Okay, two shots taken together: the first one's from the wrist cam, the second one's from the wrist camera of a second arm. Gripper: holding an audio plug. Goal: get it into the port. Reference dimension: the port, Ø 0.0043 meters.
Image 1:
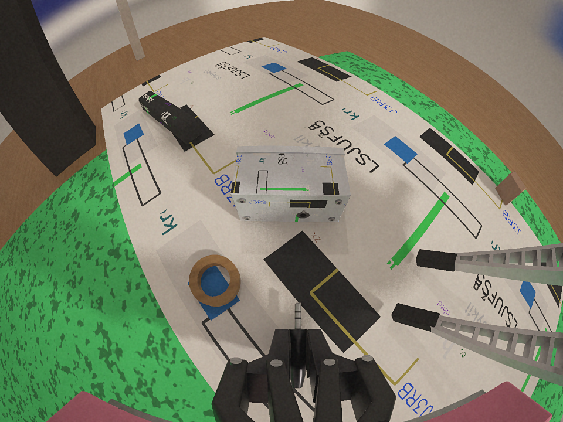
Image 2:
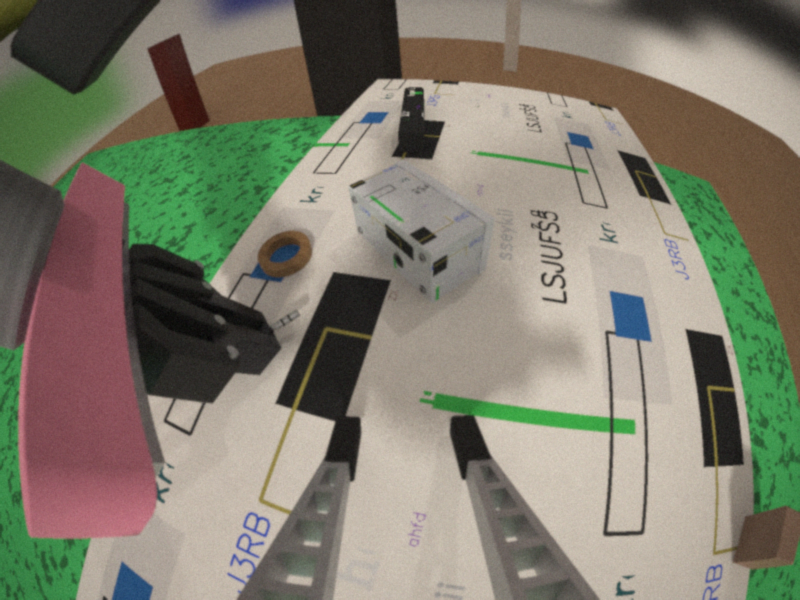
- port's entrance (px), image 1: (302, 215)
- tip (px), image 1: (298, 302)
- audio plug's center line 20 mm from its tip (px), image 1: (297, 340)
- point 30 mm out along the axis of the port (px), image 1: (304, 263)
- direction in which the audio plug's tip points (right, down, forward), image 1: [0.02, -0.89, 0.46]
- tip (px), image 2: (298, 312)
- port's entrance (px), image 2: (398, 260)
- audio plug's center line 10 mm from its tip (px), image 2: (279, 324)
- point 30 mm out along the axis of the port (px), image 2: (343, 292)
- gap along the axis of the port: 51 mm
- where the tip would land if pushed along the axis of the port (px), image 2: (394, 255)
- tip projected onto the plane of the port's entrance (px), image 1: (297, 214)

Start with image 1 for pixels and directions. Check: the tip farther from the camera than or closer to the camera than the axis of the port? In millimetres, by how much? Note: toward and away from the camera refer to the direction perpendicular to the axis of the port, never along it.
1 mm closer

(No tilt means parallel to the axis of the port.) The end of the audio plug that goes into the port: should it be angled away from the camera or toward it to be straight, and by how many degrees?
Away from the camera, 1.6°

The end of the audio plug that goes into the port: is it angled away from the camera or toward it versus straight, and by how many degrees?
Toward the camera, 1.6°

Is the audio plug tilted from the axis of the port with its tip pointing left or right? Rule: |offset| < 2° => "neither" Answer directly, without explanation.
neither
